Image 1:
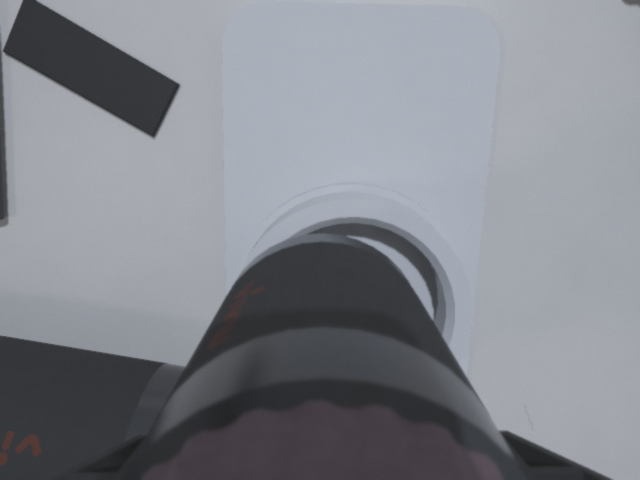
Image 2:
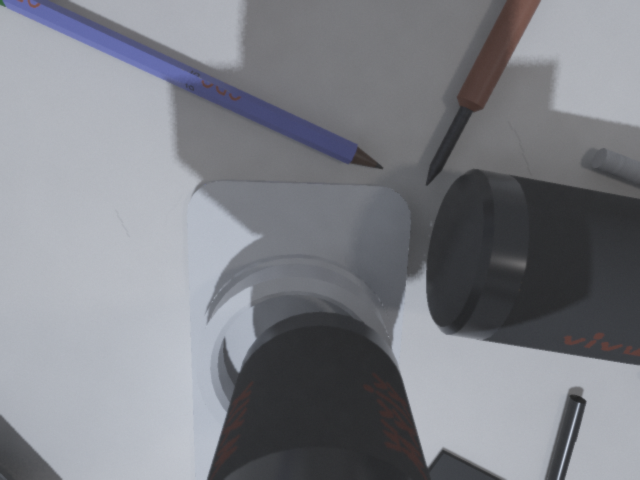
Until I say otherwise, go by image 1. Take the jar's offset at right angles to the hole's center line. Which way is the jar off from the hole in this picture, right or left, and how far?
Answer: Left, 7.8 mm
